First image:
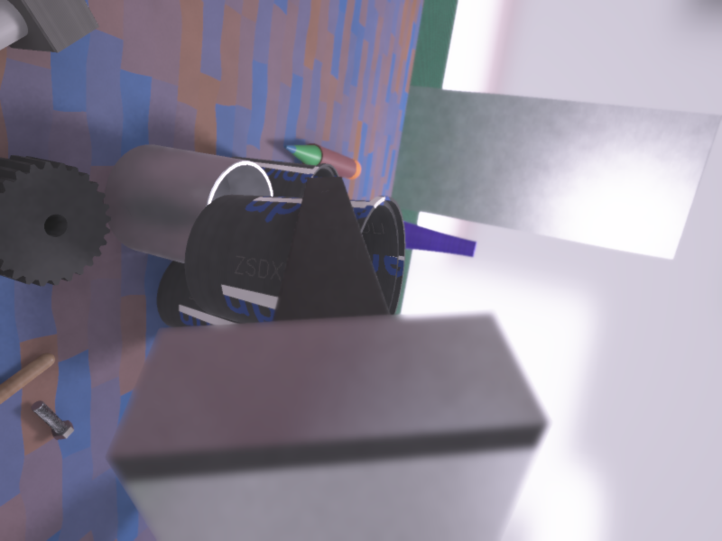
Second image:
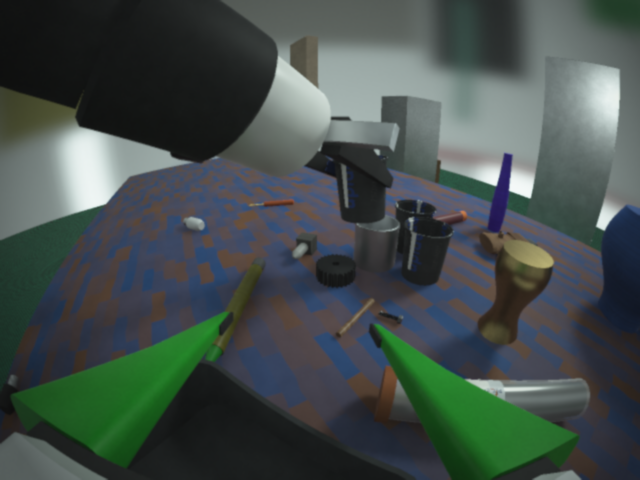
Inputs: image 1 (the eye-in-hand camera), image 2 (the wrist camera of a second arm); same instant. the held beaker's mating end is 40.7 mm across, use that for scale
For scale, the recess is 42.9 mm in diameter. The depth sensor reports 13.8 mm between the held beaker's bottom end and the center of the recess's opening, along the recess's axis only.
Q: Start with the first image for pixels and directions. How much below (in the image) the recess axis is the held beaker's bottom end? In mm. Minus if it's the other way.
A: 13.9
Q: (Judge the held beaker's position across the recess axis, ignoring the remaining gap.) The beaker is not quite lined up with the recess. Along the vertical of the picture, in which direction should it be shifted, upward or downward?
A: Upward
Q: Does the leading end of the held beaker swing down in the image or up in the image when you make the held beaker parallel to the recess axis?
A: Up
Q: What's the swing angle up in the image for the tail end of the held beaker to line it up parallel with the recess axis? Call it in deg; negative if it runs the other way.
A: -4
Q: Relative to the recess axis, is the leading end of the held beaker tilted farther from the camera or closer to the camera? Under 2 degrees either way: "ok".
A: Farther
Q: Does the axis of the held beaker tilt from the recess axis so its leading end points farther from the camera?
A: Yes
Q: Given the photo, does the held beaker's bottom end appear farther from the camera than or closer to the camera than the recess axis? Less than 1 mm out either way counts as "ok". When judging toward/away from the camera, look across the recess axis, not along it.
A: Closer
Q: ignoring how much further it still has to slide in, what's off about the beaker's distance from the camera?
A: it's too close
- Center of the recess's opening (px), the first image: [243, 219]
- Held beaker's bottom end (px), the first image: [230, 255]
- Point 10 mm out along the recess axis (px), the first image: [264, 224]
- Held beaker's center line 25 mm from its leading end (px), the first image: [294, 266]
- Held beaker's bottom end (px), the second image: [362, 216]
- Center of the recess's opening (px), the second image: [377, 221]
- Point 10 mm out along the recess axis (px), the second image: [378, 212]
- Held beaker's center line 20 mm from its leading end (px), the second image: [362, 194]
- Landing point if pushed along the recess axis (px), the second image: [362, 229]
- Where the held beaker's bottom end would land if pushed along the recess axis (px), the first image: [196, 247]
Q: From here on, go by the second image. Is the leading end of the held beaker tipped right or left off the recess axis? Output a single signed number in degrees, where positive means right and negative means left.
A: 5
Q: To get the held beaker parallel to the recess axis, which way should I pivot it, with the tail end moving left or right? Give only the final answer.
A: Right
